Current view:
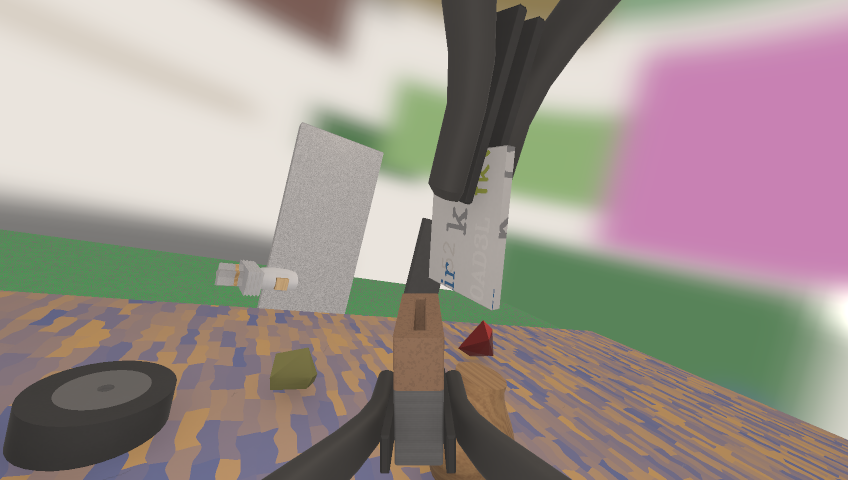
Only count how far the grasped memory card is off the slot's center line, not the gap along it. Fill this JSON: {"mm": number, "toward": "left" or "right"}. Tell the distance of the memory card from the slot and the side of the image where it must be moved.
{"mm": 10.4, "toward": "left"}
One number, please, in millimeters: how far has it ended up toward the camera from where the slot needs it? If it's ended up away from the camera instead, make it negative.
+16.9 mm
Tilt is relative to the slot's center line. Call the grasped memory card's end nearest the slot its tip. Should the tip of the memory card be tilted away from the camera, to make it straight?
No
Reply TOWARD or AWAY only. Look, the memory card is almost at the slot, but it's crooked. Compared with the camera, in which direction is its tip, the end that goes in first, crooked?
AWAY
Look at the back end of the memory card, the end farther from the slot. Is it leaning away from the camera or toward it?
Toward it
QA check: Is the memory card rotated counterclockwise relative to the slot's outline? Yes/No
Yes
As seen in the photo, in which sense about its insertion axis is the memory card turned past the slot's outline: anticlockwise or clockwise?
anticlockwise
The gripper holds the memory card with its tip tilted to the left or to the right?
The tip is tilted to the left.
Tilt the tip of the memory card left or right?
Right
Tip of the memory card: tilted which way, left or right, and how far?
3° to the left
